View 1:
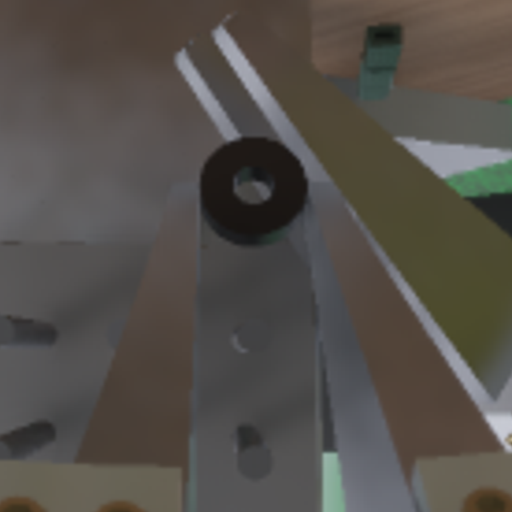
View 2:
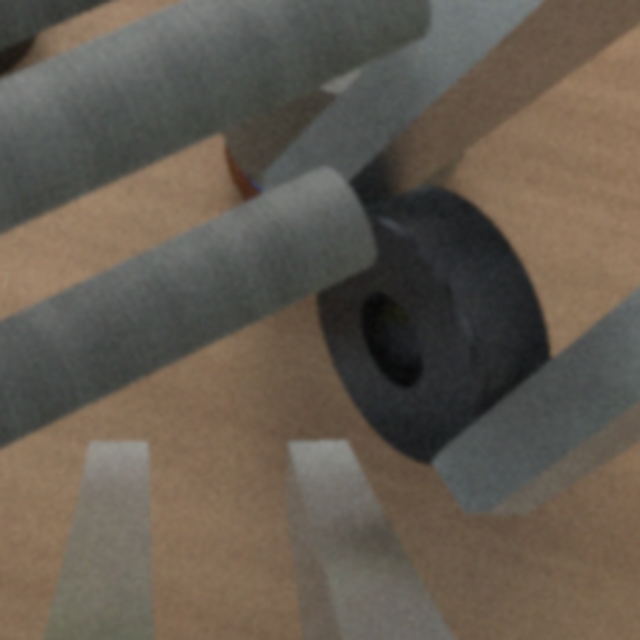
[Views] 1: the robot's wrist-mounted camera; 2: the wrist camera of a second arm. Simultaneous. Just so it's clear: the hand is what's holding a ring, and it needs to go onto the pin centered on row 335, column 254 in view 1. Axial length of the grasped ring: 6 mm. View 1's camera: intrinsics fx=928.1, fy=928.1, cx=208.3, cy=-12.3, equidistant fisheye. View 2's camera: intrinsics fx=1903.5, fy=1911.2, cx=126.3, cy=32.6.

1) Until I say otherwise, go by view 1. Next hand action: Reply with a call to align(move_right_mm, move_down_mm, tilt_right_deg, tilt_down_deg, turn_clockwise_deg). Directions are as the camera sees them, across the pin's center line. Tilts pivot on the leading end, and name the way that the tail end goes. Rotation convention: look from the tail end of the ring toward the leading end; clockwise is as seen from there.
align(0.4, 24.9, 0, 13, 0)
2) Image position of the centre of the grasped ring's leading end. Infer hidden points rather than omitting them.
(252, 198)
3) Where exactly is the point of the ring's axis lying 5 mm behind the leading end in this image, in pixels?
(253, 188)
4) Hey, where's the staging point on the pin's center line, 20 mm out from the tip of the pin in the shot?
(259, 334)
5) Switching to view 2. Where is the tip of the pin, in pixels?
(345, 215)
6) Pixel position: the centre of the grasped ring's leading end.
(391, 340)
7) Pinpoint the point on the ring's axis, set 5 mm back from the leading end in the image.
(446, 317)
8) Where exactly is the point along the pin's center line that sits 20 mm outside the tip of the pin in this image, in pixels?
(620, 82)
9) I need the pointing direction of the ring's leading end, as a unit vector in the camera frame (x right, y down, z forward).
[-0.86, 0.26, -0.45]
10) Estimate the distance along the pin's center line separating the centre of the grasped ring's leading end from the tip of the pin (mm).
7 mm
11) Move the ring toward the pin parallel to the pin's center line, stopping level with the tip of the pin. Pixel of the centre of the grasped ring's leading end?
(308, 382)
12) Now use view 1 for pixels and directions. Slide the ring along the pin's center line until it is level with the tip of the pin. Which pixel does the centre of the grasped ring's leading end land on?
(251, 204)
